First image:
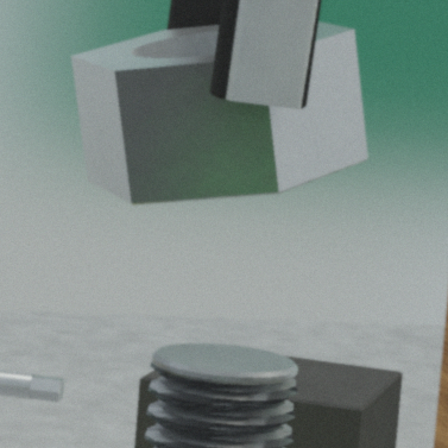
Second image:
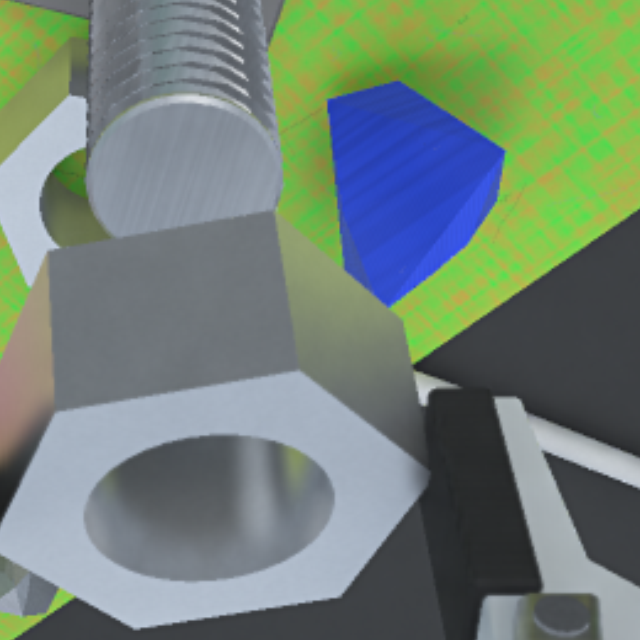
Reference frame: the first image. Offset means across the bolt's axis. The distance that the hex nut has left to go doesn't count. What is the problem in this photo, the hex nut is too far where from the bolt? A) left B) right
A
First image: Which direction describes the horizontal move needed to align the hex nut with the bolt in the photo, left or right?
Right
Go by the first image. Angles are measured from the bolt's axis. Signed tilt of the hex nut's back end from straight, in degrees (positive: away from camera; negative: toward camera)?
-5°
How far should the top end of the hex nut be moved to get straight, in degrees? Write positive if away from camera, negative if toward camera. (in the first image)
+5°
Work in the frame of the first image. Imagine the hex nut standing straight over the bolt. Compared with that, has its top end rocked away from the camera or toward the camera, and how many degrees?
Toward the camera, 5 degrees.
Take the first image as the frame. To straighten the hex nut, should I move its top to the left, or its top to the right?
Top to the right
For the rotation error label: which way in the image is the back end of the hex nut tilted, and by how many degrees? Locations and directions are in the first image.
Left, 11°
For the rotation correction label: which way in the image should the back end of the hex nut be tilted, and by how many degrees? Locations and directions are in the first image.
Right, 11°
